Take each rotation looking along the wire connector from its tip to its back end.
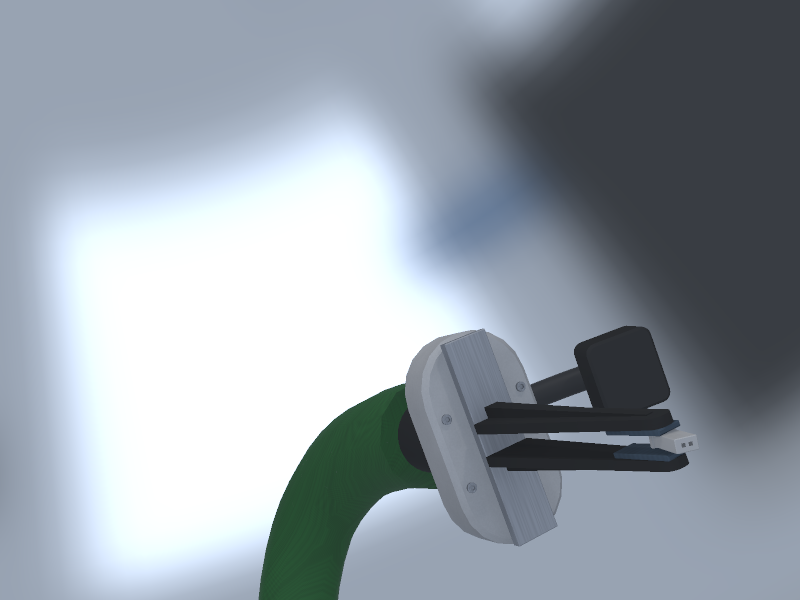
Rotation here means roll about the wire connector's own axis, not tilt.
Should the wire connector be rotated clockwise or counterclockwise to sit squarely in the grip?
Counterclockwise
